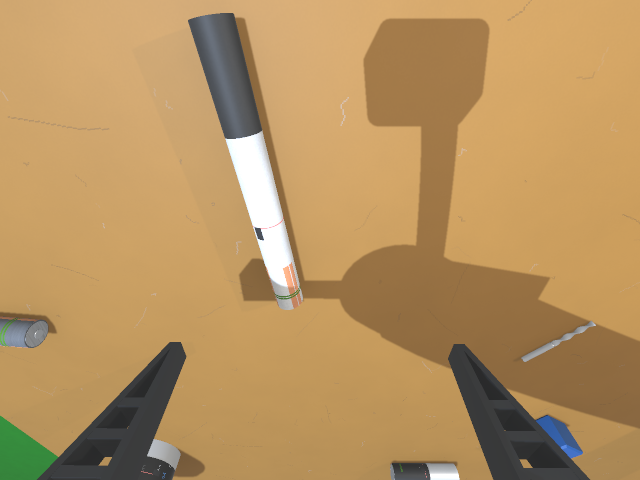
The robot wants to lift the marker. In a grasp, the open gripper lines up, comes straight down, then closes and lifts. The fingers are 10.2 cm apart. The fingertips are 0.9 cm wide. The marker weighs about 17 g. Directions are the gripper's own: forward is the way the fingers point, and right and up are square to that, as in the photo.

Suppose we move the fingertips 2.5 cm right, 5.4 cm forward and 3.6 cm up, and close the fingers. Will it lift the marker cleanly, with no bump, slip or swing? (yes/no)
no

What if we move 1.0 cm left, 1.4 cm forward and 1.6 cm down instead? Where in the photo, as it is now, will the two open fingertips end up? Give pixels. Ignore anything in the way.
[181, 345] and [407, 346]

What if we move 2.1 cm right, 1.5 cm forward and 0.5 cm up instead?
[245, 311] and [491, 314]
